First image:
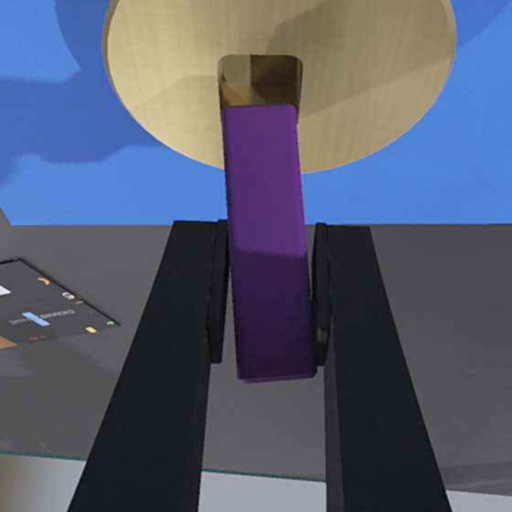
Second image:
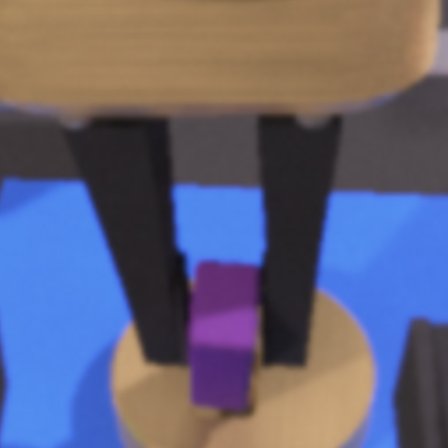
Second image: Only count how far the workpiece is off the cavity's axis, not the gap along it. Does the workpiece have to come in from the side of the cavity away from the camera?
No

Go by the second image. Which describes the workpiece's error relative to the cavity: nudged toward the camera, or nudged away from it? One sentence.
It's nudged toward the camera.

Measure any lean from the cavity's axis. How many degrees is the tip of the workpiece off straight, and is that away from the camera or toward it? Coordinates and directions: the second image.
21°, away from the camera

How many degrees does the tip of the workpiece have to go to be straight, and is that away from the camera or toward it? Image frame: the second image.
21°, toward the camera

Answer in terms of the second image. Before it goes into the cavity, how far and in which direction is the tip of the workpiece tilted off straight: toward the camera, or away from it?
21° away from the camera
